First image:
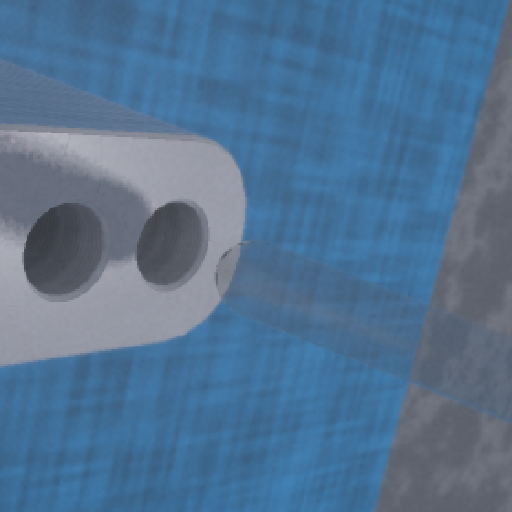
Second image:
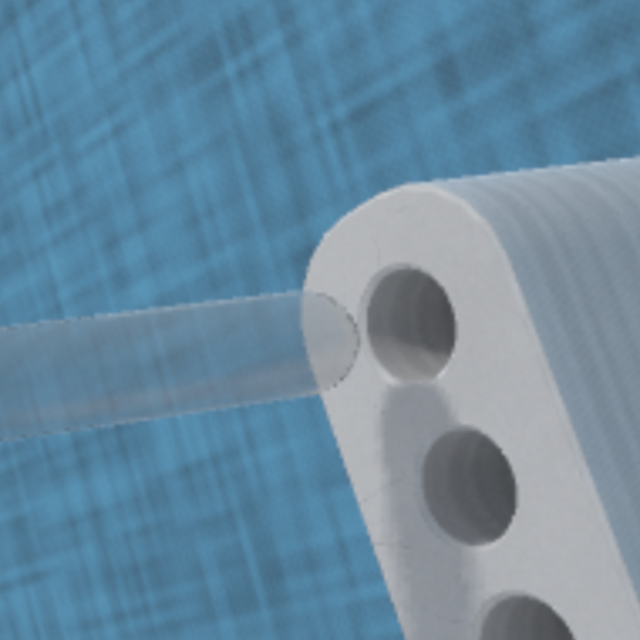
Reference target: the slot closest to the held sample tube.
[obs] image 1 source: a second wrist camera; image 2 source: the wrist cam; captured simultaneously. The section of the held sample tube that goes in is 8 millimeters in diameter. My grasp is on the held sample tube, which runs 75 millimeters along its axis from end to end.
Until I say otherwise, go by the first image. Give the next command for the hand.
It's lined up and straight, so push it straight in.
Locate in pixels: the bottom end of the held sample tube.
[225, 267]
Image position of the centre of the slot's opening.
[174, 245]
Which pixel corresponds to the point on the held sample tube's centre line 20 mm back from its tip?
[397, 334]
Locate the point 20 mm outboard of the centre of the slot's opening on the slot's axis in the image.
[341, 312]
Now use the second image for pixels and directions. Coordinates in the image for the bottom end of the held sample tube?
[343, 338]
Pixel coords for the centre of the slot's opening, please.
[405, 327]
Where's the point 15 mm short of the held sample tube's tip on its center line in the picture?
[184, 359]
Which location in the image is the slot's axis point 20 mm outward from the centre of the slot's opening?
[198, 359]
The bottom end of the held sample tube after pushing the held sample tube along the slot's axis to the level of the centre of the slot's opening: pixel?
[406, 328]
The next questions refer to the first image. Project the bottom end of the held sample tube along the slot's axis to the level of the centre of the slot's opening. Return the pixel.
[173, 246]
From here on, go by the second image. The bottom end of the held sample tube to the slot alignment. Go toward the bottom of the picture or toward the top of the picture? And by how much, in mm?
0 mm
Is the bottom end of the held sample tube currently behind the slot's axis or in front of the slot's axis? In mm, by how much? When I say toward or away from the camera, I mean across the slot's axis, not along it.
0 mm
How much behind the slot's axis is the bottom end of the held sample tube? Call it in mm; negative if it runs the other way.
0
